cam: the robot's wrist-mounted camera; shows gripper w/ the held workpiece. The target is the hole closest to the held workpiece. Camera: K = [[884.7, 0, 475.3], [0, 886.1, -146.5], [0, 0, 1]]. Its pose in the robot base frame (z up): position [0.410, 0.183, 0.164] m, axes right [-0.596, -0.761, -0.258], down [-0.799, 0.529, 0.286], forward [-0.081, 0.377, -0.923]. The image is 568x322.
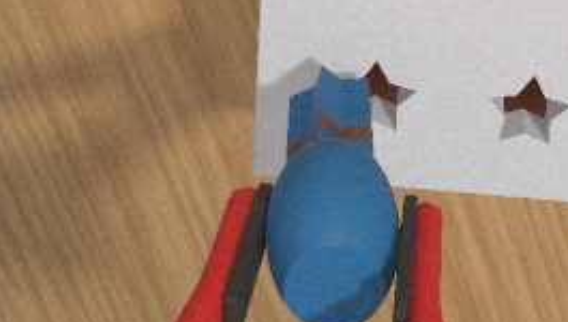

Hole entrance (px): (373, 99)
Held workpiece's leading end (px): (332, 96)
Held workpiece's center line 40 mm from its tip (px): (334, 285)
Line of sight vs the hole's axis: 35 degrees
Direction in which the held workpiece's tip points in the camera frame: [-0.16, -0.40, 0.90]
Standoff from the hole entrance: 3.8 mm
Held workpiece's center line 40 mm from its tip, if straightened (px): (290, 270)
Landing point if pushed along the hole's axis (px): (335, 83)

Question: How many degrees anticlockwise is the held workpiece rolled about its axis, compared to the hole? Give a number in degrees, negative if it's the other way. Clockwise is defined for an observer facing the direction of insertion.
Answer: 17

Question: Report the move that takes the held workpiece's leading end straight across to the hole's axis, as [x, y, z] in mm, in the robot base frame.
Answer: [-6.6, -3.1, -2.0]

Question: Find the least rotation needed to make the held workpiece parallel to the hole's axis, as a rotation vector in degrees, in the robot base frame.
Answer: [-4, 9, 1]

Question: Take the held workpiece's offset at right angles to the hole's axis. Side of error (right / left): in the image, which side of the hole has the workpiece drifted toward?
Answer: Left

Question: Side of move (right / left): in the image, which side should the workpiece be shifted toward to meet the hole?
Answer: Right

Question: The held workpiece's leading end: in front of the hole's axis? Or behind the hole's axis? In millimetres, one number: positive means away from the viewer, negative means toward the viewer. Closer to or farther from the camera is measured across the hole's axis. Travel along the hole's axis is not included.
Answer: -1.8

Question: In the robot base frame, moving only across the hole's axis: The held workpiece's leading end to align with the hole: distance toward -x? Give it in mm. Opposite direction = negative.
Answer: 6.6

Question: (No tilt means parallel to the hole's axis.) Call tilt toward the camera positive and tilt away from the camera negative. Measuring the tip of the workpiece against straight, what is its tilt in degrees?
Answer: +3°

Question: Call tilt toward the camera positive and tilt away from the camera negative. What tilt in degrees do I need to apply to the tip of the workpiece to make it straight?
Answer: -3°

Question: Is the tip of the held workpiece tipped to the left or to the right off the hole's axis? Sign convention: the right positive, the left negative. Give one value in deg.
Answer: -9

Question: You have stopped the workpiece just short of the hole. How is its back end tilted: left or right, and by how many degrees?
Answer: Right, 9°
